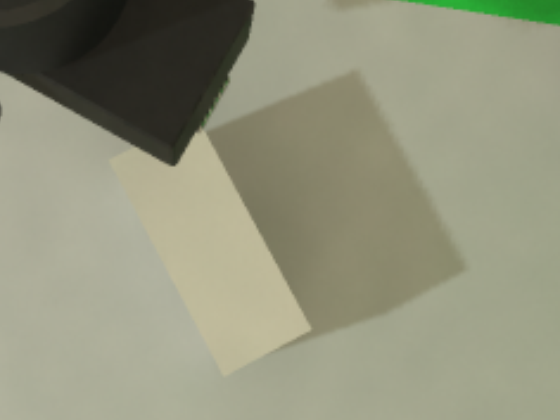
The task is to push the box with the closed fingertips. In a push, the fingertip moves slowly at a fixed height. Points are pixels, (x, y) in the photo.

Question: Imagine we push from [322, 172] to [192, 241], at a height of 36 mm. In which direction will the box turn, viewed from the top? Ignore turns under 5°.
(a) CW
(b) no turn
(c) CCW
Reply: c
